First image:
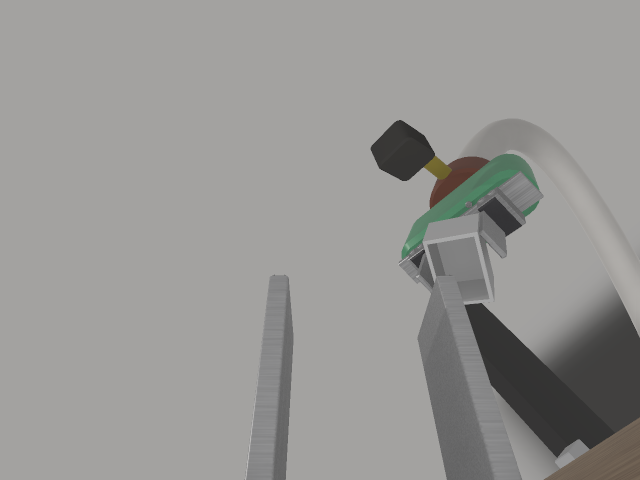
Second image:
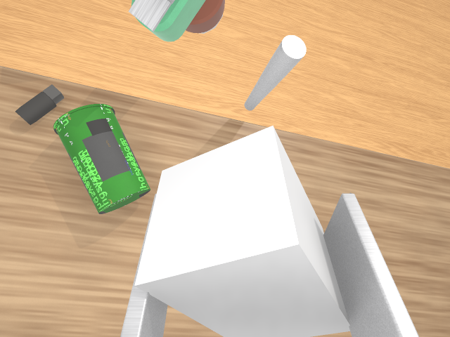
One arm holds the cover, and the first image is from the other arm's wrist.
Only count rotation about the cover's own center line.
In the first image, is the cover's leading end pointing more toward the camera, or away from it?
toward
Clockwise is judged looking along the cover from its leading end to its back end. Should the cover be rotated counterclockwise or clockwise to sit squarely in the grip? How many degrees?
28° counterclockwise
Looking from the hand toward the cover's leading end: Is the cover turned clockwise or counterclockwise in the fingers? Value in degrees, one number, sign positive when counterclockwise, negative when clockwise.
28
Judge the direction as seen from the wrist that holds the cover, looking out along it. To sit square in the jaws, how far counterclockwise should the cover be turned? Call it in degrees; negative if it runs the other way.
-28
